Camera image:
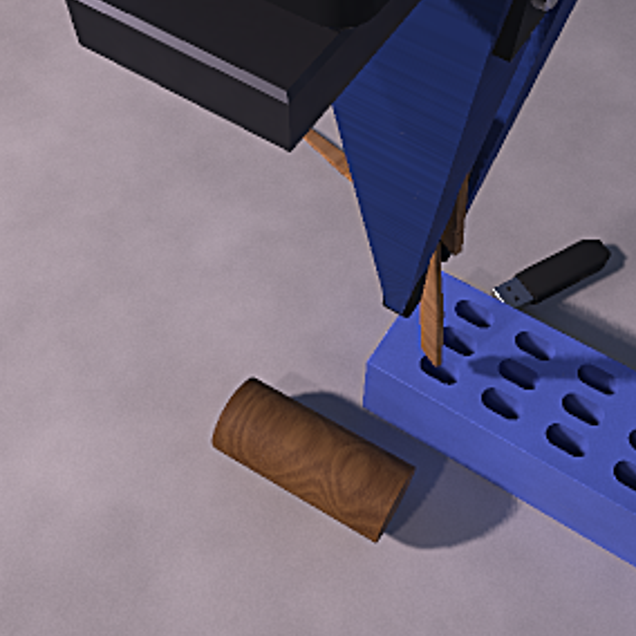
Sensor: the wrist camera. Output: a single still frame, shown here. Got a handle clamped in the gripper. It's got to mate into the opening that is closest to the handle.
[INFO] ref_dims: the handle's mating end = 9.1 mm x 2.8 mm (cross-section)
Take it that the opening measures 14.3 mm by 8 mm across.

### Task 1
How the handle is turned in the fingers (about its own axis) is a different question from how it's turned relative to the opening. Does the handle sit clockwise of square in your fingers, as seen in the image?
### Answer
Yes

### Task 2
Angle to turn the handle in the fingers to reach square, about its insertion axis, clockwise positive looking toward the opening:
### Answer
-24°

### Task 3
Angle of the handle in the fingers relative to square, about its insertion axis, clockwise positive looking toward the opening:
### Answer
+24°

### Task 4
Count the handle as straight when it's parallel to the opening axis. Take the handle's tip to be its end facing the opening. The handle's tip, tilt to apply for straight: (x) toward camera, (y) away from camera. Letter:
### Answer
x

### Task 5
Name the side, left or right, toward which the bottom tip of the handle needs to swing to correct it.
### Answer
left

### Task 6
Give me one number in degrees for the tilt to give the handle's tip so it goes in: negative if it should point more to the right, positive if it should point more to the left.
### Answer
+4°

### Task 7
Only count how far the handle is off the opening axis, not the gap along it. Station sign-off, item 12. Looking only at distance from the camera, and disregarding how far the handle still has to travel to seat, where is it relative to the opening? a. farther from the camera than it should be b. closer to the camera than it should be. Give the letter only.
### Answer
b

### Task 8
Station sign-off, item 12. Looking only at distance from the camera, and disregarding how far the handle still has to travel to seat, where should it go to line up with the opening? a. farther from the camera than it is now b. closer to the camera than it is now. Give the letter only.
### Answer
a

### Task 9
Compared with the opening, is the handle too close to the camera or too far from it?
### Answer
Too close

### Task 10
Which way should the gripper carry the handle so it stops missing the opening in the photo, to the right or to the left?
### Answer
It should carry it to the right.

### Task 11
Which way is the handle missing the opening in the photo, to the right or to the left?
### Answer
It's missing it to the left.

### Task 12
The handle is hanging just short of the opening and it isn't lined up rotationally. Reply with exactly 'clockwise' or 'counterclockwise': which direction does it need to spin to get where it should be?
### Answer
counterclockwise

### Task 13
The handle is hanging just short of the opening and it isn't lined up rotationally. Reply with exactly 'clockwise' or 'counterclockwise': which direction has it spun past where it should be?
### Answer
clockwise

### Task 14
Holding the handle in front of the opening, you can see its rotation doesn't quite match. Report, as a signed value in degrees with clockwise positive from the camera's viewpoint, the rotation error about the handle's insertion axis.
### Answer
+24 degrees
